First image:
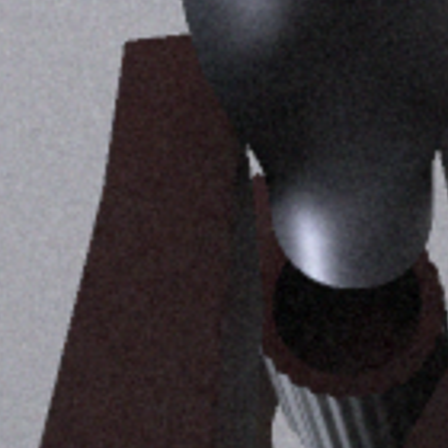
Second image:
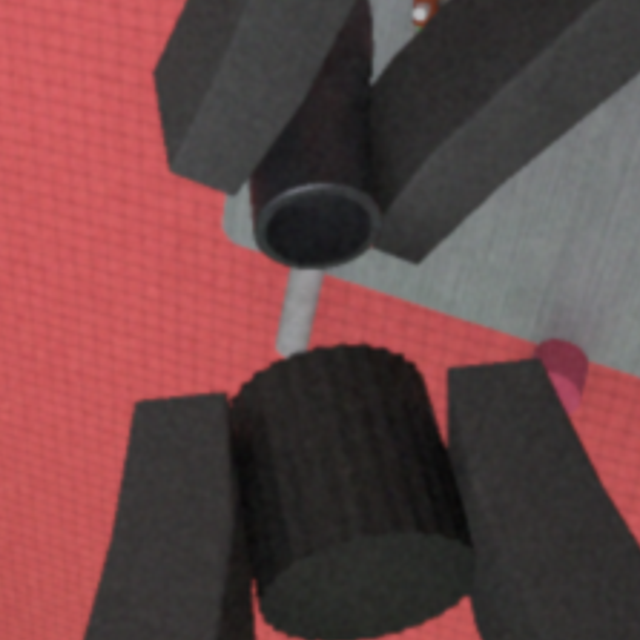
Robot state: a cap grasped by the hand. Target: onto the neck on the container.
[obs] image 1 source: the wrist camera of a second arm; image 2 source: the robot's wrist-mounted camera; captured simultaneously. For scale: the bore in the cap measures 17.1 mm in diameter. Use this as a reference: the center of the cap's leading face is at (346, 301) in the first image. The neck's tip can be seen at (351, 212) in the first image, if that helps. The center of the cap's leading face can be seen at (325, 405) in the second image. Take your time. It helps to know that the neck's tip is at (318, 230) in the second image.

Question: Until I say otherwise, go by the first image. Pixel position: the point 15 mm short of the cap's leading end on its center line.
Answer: (360, 357)

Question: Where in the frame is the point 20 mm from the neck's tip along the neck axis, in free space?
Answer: (359, 292)

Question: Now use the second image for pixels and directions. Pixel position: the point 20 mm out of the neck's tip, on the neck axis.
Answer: (337, 365)

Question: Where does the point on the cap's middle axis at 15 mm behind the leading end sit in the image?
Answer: (355, 529)

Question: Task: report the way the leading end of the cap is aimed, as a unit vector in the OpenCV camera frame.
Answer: [-0.14, -0.70, 0.70]

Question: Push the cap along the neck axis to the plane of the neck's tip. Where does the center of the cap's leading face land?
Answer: (302, 232)

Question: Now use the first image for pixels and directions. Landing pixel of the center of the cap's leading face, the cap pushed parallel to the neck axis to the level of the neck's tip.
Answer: (335, 202)

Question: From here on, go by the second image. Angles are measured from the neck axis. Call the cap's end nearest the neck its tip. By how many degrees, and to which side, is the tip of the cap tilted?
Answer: 5.2° to the left

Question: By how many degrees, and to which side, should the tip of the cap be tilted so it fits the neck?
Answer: 5.2° to the right

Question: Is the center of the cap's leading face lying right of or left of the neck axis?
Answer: Left

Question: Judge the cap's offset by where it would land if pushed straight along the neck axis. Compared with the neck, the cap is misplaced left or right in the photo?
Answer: Left
